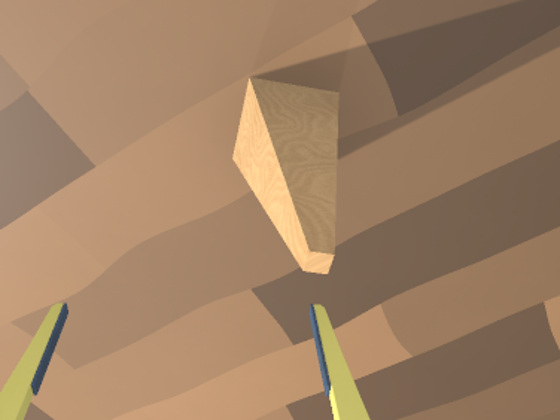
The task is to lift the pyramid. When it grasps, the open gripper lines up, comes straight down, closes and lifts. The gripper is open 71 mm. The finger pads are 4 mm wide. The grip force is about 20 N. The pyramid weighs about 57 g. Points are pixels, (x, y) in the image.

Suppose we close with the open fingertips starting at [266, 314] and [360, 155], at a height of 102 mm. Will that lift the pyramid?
Yes.
